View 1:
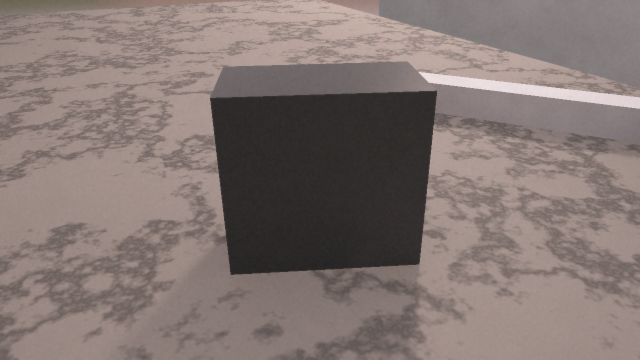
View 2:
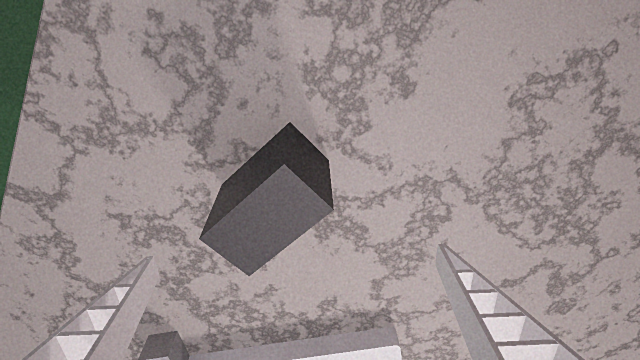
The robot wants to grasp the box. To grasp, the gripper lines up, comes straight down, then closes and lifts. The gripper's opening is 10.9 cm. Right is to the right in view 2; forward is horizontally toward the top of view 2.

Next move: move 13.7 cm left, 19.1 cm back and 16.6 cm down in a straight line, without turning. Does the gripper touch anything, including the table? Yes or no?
Yes
